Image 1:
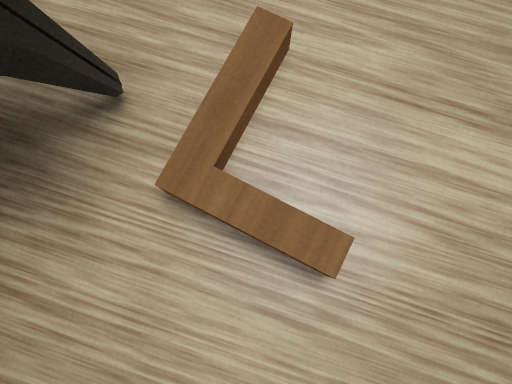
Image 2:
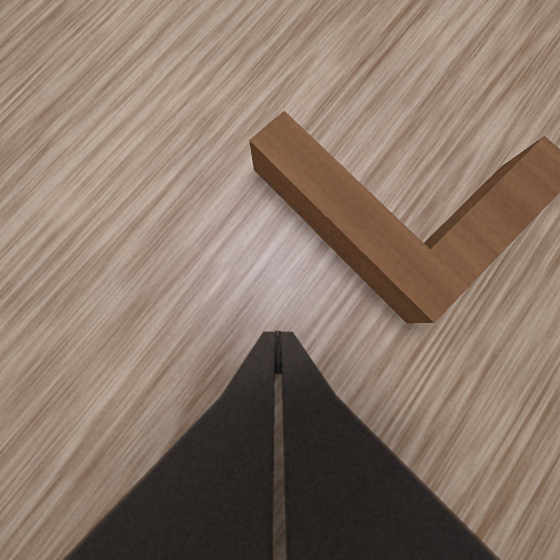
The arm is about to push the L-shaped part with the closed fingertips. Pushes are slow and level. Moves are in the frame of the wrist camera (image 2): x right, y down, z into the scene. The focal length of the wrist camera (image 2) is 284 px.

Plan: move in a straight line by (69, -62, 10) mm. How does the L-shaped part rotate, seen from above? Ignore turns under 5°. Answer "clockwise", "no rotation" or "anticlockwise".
no rotation
